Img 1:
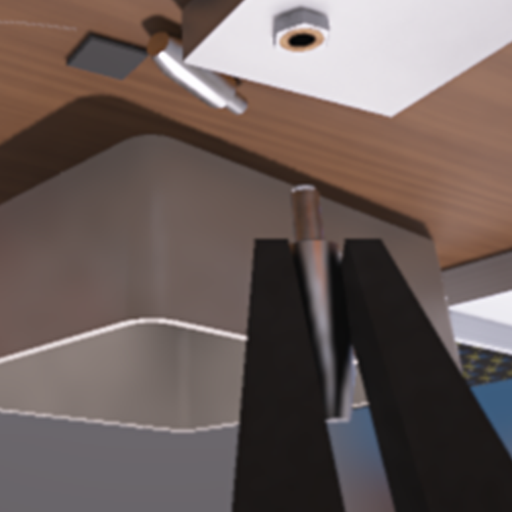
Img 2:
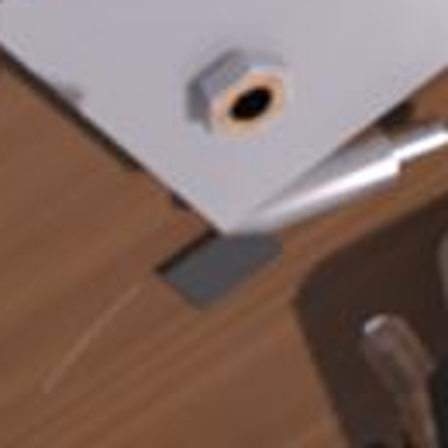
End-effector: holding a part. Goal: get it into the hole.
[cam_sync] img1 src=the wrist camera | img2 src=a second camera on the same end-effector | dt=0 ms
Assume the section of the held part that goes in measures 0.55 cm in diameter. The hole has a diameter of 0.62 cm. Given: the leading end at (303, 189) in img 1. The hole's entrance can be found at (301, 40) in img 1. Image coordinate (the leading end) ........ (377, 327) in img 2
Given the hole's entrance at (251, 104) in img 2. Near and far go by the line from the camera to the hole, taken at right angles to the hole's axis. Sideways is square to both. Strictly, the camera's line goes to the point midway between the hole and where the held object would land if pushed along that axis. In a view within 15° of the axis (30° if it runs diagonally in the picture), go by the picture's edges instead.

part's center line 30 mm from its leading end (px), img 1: (323, 359)
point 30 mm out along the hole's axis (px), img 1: (319, 171)
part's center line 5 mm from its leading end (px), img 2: (403, 363)
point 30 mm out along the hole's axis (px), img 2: (370, 287)
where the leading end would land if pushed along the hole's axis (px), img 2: (246, 124)
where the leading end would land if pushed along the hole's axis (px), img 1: (286, 43)
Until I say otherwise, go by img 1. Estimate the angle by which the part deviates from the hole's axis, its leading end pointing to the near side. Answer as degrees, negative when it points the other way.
+4
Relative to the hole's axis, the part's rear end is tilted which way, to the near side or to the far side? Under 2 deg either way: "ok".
far side
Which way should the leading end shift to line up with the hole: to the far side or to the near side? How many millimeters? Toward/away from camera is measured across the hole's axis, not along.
near side, 0.7 mm
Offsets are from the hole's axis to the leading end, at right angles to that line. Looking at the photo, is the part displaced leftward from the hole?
Yes
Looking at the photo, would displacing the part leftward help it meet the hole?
No
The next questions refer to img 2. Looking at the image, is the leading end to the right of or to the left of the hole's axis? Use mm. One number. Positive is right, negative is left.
-1.8
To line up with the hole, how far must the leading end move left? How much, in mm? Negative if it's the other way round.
-1.8
